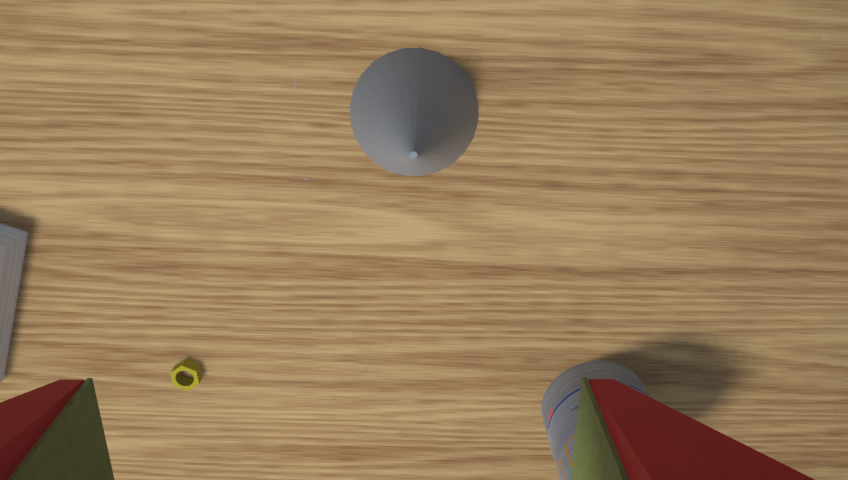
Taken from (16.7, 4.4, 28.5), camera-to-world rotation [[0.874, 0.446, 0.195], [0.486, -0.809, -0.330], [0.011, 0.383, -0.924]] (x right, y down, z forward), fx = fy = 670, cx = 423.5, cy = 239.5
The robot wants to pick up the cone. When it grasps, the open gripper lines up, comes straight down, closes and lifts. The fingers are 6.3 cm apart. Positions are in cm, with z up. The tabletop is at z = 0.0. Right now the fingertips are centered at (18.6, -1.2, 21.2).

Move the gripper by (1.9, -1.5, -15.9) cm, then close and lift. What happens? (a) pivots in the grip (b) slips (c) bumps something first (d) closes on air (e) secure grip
d
